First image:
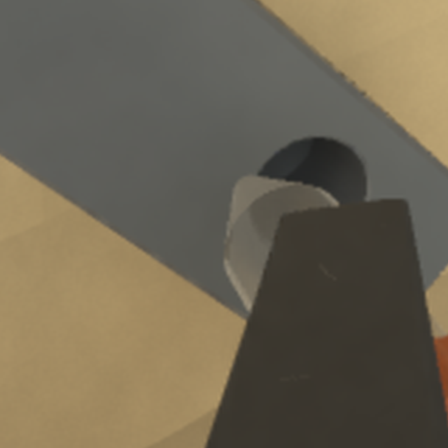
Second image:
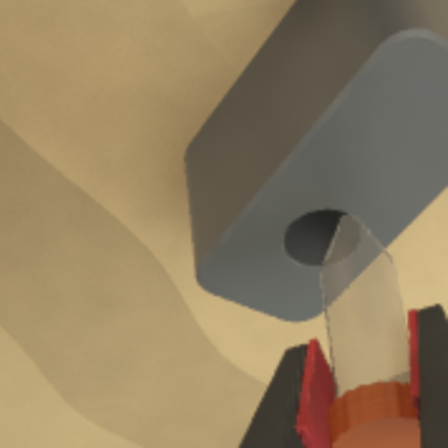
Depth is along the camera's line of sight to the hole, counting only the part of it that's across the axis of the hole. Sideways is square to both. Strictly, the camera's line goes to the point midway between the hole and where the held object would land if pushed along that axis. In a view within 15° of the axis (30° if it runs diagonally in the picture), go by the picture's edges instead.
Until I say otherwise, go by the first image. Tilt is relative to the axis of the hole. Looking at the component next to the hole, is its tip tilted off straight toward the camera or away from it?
Its tip is tilted off toward the camera.
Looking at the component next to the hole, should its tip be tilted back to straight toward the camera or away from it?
Its tip should be tilted back away from the camera.
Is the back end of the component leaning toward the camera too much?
No
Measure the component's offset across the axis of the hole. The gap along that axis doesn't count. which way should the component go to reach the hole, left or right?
right
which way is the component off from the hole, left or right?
left
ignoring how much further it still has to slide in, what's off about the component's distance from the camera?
it's too close
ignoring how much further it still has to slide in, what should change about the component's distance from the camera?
make it farther
